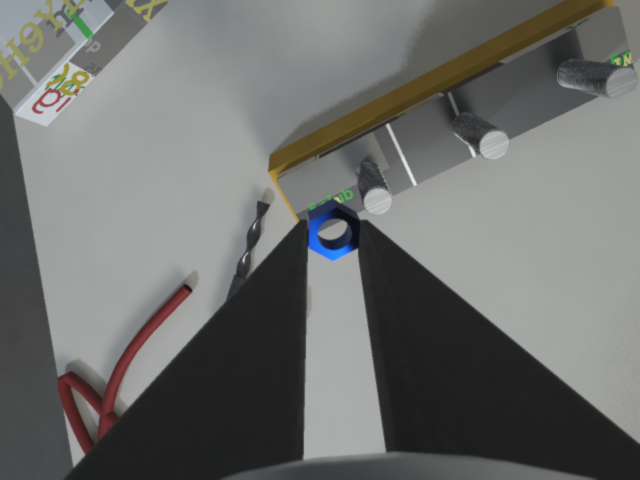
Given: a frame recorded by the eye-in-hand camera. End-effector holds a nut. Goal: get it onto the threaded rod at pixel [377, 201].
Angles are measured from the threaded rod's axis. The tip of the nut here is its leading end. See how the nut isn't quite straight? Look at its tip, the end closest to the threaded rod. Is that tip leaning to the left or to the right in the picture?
Left
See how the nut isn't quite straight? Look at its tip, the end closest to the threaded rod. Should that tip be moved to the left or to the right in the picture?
Right
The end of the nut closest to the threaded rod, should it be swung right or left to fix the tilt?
It should be swung right.
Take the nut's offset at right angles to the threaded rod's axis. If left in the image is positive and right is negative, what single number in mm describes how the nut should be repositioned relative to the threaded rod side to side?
-16.5 mm
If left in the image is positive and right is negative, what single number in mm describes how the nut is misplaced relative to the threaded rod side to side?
+16.5 mm
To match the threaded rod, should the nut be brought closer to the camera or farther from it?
Closer
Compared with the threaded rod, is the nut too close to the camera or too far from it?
Too far
